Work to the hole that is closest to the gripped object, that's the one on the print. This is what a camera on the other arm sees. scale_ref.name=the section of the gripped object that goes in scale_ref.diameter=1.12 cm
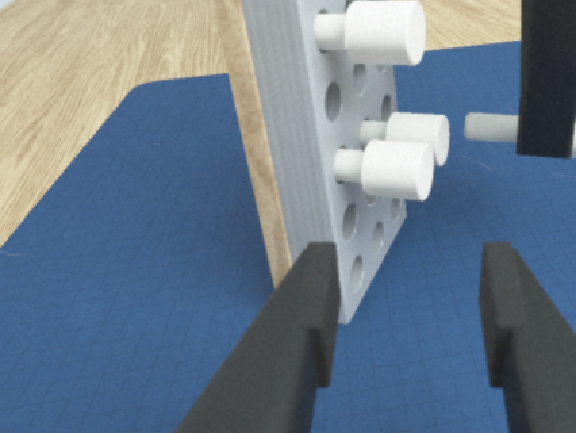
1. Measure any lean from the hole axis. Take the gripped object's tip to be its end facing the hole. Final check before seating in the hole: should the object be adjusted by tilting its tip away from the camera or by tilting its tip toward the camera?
It should be adjusted by tilting its tip 7° away from the camera.
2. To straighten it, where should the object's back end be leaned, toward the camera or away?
It should be leaned toward the camera.
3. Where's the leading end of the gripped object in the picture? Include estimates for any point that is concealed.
(465, 125)
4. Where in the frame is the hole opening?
(386, 110)
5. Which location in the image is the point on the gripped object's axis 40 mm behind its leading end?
(565, 133)
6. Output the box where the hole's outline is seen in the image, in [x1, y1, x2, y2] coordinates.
[381, 94, 392, 126]
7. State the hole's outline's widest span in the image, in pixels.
32 px
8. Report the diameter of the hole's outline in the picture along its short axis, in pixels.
11 px
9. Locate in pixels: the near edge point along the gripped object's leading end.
(464, 125)
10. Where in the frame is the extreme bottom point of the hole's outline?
(386, 126)
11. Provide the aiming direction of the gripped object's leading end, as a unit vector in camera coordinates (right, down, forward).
[-0.98, -0.08, 0.18]
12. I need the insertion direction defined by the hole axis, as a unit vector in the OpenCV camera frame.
[-0.95, -0.07, 0.29]
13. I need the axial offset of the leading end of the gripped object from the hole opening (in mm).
33.9 mm
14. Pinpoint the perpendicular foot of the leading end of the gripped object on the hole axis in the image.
(465, 115)
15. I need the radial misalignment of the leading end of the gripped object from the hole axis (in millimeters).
4.8 mm
